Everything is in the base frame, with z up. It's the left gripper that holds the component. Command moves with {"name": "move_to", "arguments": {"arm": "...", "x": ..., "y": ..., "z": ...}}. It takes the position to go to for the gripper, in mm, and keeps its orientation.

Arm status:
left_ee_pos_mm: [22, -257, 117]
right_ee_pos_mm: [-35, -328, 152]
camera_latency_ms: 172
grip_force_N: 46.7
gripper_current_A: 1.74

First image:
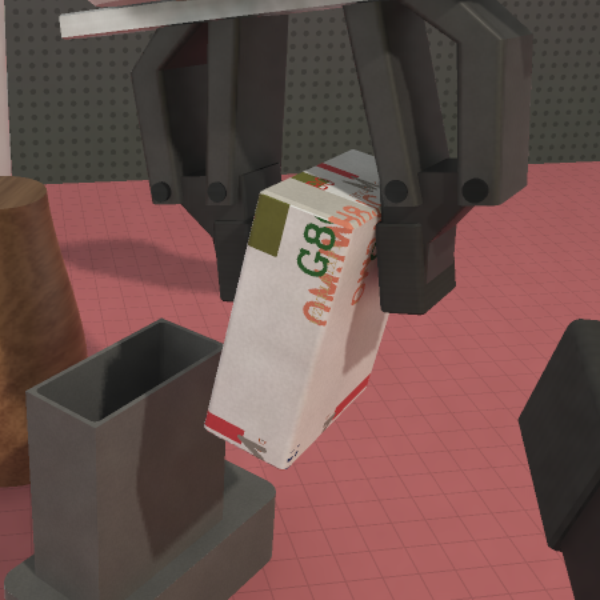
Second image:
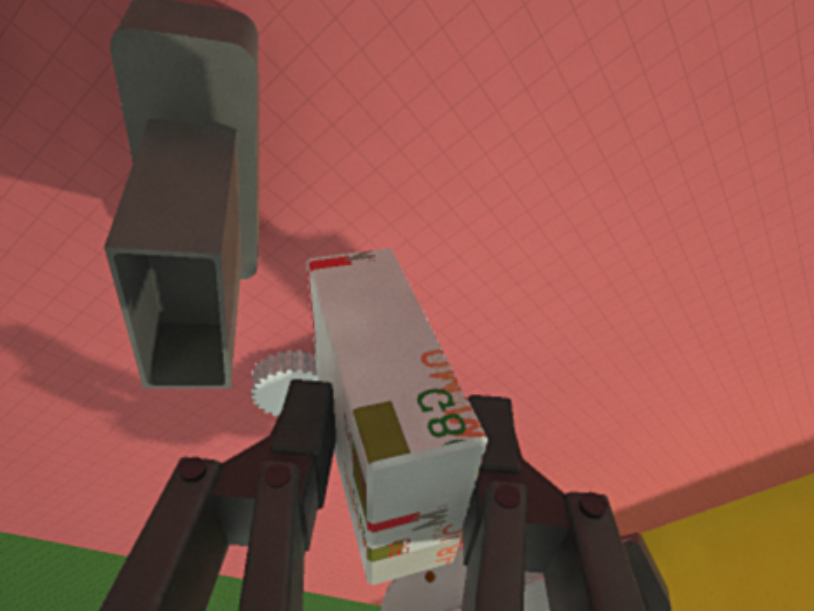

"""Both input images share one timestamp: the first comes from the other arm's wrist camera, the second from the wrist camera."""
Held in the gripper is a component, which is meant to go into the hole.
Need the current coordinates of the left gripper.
[22, -257, 117]
